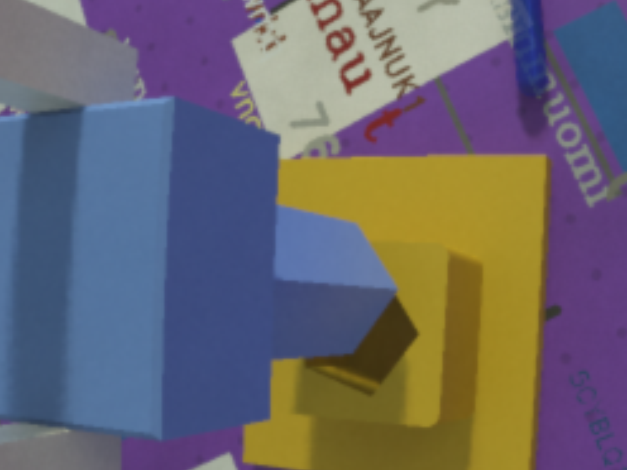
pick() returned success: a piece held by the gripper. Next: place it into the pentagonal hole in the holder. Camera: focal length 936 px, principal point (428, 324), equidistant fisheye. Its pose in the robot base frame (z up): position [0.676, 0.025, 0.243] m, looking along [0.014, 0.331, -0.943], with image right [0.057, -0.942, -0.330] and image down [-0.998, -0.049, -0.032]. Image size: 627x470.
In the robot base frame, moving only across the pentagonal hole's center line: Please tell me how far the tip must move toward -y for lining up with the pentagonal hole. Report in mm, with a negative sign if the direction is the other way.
0.7
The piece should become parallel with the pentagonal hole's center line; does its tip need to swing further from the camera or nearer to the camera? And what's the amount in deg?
0°
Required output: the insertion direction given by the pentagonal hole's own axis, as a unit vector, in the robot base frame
[0.00, 0.00, -1.00]
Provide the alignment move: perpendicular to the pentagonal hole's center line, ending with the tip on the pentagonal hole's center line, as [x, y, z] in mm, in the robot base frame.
[-9.5, -0.7, 0.0]
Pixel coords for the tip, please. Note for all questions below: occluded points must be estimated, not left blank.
(337, 288)
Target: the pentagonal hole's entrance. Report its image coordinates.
(355, 330)
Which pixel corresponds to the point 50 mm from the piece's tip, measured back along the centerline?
(223, 279)
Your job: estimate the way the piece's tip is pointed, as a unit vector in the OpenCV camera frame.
[0.33, 0.00, 0.94]
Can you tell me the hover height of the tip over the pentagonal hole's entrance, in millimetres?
10.3 mm
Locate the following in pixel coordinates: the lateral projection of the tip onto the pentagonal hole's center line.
(337, 329)
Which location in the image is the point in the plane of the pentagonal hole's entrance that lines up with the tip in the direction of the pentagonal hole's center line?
(355, 290)
